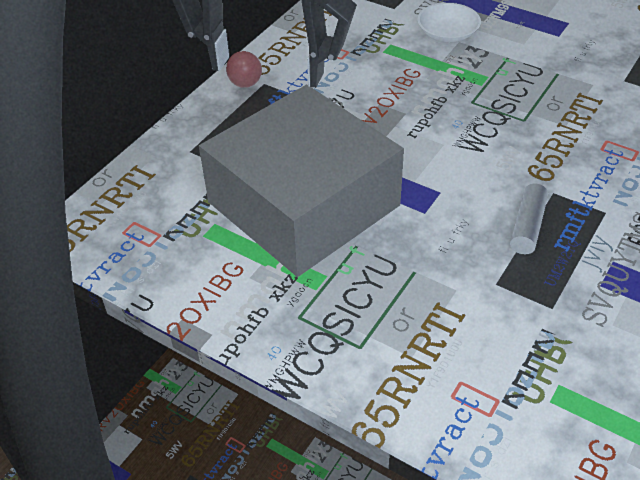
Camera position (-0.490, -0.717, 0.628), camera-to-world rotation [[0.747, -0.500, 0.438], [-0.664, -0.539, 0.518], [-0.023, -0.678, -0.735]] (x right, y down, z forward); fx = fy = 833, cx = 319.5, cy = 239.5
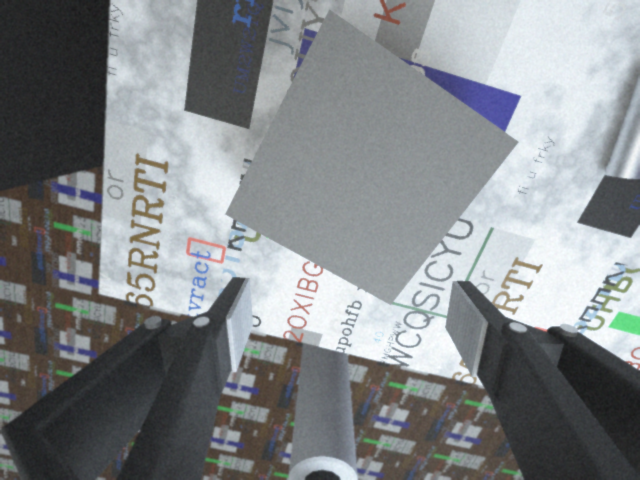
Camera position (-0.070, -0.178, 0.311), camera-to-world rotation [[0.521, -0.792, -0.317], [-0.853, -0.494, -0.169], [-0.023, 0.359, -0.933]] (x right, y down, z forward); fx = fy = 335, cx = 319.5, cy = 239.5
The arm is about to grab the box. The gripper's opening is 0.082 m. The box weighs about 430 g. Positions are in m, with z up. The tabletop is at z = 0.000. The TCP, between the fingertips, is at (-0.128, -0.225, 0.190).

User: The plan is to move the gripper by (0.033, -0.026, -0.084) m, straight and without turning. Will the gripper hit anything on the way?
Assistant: No

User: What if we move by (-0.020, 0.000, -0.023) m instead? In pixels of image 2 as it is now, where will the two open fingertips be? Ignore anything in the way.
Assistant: (243, 306) and (406, 308)

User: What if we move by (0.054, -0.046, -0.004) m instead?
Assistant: (416, 251) and (623, 253)

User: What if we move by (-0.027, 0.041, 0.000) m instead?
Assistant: (137, 302) and (331, 305)

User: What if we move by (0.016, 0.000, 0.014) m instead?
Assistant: (263, 289) and (490, 293)
